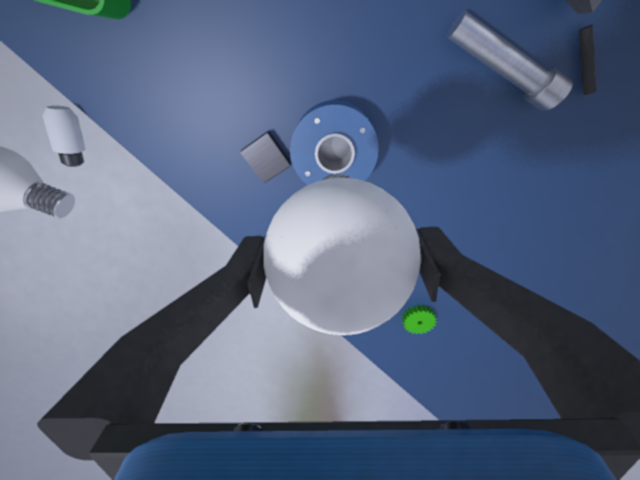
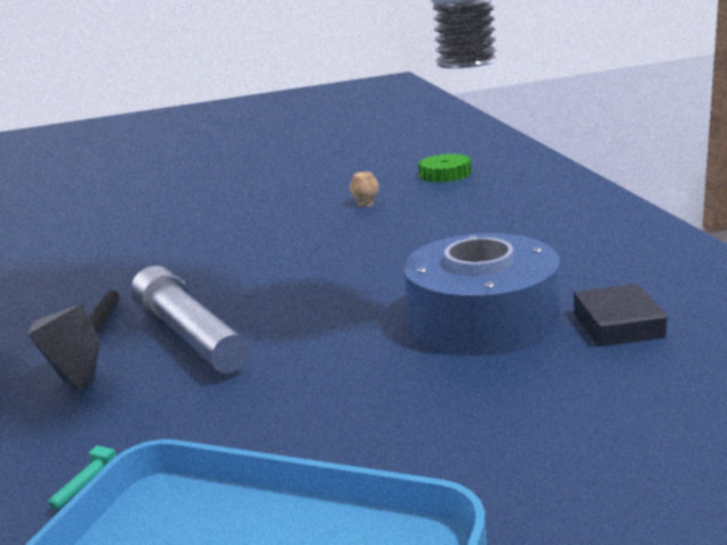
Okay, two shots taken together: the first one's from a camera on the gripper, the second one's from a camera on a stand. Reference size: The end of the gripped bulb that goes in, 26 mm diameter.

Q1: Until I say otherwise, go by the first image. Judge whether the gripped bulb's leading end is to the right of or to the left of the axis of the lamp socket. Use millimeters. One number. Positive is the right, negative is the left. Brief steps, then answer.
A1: Leading end at x=337, y=194, lamp socket at x=334, y=154
Gap along the axis ≈ 85.1 mm
Pushed straight in, it lands at x=335, y=153
Its miss has a component of 0.8 px to the right
Scale that way ≈ 1.26 px/mm
Offset = 0.8 / 1.26 = 0.6 mm
Answer: 0.6

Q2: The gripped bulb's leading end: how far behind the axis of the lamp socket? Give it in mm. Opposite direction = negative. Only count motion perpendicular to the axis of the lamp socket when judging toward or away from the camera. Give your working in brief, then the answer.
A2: The first image: leading end at x=337, y=194, lamp socket at x=334, y=154
The second image: leading end at x=466, y=63, lamp socket at x=478, y=250
Let g be the gap along the axis, d the offset away from the first image's camera, and s the offset to the right in the first image
s ≈ 0.7 mm
In the first image it looks 21.6 mm out along the axis: 0.26 g + 0.96 d = 21.6
In the second image it looks 78.3 mm out along the axis: 0.92 g + 0.37 d + 0.12 s = 78.3
Solving: g = 85.3 mm, d = -0.6 mm
Answer: -0.6
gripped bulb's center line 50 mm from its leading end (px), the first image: x=340, y=241
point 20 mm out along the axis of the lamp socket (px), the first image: x=335, y=161
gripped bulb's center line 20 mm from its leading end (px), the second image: x=463, y=13
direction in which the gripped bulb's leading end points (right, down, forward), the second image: [0.11, 0.91, 0.40]
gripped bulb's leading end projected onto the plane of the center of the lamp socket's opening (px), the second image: x=476, y=250
